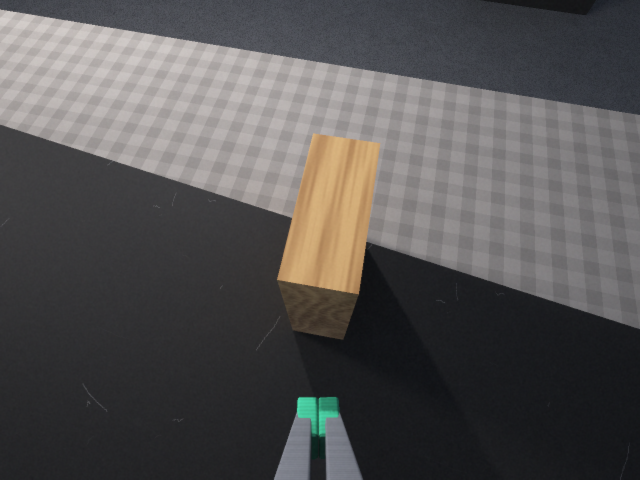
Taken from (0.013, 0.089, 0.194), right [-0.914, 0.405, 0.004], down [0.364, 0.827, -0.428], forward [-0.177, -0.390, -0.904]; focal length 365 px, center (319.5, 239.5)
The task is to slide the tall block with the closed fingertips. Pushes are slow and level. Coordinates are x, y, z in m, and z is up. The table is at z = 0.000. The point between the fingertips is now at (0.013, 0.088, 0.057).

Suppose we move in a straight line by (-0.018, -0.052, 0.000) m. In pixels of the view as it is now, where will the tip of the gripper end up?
(307, 258)

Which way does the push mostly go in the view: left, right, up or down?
up

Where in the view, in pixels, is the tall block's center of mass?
(330, 250)

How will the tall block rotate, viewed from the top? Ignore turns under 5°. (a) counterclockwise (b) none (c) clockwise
c
